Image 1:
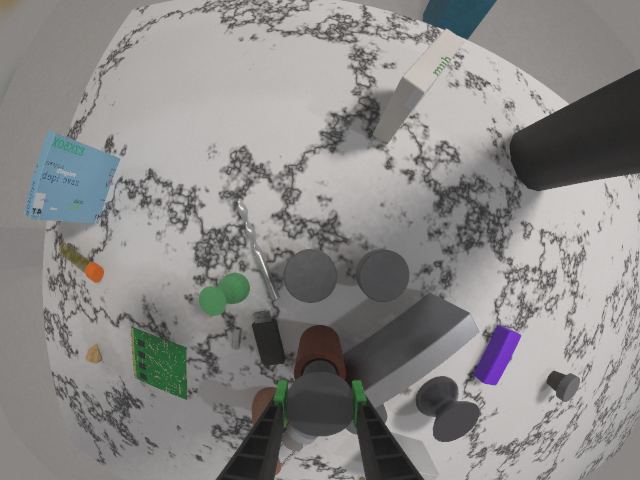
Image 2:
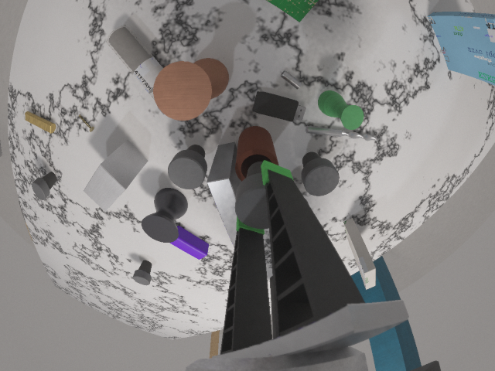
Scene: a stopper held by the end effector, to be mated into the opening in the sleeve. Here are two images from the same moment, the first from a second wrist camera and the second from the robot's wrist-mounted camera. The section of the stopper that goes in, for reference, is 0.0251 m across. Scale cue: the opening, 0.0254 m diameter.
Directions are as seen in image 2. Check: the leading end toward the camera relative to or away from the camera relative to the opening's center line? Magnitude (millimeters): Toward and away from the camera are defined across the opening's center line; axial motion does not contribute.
away, 2 mm
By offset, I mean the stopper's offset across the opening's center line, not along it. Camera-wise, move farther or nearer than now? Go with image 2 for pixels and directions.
Nearer
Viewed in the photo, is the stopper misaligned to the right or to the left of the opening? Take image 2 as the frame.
Right
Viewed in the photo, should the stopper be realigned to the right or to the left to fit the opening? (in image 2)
Left
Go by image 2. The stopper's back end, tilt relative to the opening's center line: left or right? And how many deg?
0 deg
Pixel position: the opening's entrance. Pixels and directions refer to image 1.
(319, 374)
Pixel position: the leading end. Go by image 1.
(320, 373)
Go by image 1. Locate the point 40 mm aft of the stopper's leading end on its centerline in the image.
(320, 411)
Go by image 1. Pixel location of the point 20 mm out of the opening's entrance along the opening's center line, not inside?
(319, 390)
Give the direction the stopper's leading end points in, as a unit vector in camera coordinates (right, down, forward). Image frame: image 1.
[0.00, -0.01, 1.00]
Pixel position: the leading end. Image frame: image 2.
(260, 172)
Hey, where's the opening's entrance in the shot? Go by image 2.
(257, 168)
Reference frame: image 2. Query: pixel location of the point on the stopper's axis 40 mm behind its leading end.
(263, 207)
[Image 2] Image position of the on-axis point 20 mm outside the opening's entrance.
(258, 183)
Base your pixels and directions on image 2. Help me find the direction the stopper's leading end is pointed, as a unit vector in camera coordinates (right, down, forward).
[0.01, -0.58, 0.81]
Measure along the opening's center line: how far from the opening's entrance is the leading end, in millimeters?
4 mm
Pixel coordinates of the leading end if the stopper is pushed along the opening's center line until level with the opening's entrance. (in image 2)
(260, 170)
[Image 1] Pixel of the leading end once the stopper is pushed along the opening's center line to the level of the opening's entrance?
(320, 370)
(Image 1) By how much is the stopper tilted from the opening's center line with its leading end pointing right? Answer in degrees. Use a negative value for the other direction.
0
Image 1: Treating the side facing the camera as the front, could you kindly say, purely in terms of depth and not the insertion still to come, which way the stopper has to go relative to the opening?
Toward the back
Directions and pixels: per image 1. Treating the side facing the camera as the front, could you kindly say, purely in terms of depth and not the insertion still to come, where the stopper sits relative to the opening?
In front of it
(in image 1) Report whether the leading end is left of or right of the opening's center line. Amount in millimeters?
0 mm
